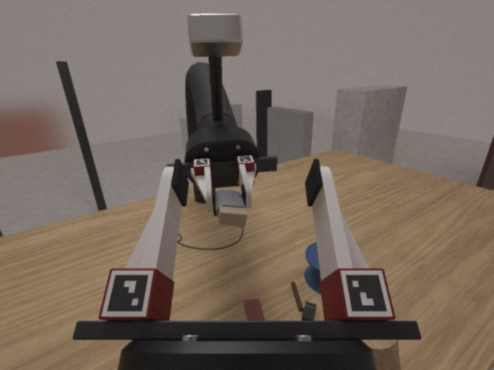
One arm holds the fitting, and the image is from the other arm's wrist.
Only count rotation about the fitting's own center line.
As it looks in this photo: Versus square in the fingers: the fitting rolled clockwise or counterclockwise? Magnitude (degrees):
Clockwise, 11°

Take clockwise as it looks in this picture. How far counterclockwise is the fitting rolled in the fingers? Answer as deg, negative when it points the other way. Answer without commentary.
-11

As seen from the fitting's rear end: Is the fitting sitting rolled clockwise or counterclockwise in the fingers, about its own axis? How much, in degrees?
Counterclockwise, 11°

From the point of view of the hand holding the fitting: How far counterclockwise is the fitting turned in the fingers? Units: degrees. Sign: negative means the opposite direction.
11
